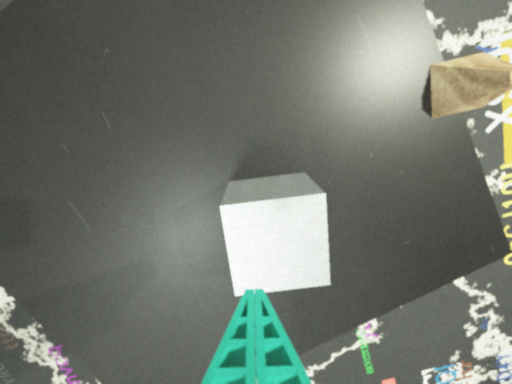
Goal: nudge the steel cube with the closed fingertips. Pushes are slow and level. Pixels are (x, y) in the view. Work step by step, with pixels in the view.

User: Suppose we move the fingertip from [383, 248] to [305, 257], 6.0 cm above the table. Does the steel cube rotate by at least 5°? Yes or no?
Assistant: Center of mass: [273, 227]
Looking along the push, its line passes 1.3 cm left of the center of mass.
Pushing on the left turns it clockwise.
Answer: Yes
